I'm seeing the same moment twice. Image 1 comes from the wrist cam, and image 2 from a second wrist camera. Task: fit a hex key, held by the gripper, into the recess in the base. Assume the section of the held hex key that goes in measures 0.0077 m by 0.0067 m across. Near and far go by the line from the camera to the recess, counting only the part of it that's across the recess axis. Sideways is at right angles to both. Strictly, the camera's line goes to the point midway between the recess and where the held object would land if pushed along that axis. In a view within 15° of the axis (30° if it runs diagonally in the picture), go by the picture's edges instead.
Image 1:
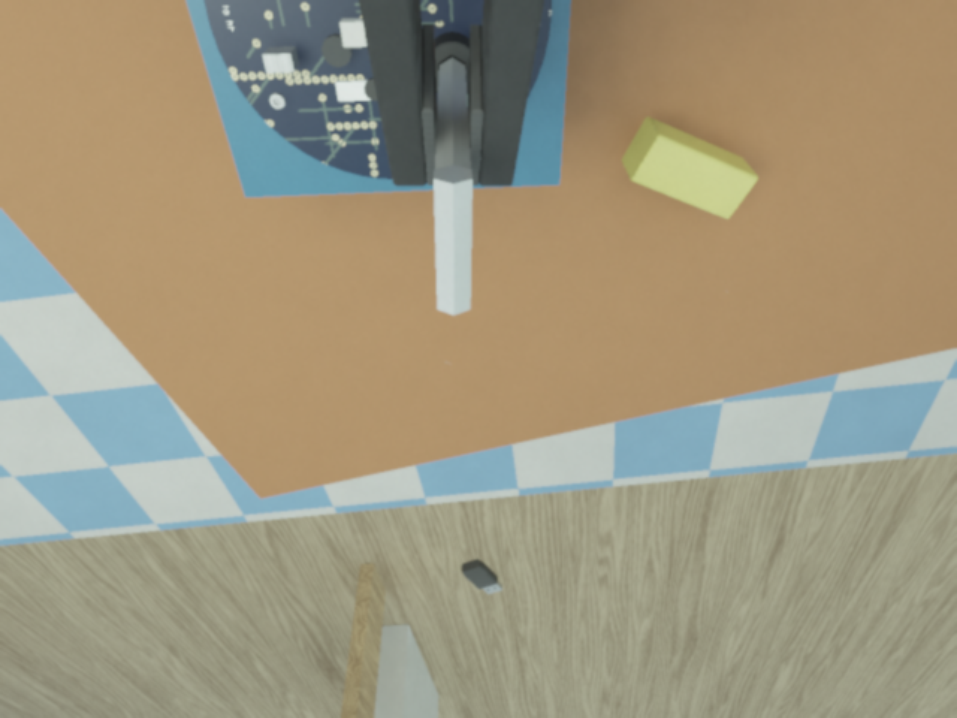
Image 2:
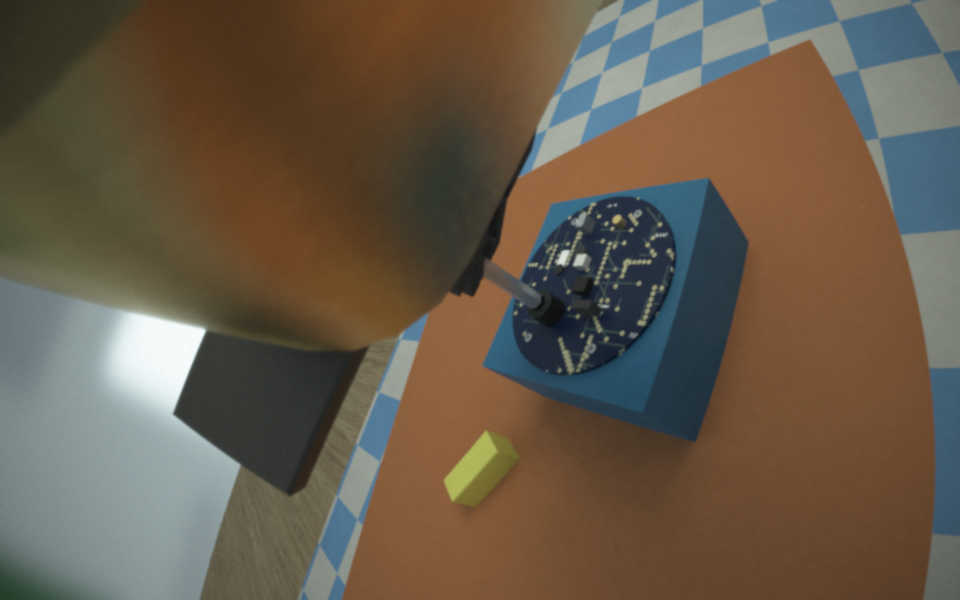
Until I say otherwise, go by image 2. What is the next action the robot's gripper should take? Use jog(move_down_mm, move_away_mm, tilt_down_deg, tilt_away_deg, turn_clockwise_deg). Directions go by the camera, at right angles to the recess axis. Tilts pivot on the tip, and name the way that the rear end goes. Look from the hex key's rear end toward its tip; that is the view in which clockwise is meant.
jog(0.0, 0.1, 0, 0, -3)
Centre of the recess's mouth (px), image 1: [452, 71]
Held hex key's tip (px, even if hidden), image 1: [452, 72]
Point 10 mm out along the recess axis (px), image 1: [452, 83]
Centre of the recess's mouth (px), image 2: [538, 303]
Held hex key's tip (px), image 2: [536, 301]
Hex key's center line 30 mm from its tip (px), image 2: [486, 268]
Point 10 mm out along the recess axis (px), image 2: [522, 292]
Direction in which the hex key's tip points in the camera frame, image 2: [0.74, 0.45, 0.50]
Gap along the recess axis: 1.4 mm
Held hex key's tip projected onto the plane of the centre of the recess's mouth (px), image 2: [538, 303]
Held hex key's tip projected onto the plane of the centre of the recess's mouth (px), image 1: [452, 71]
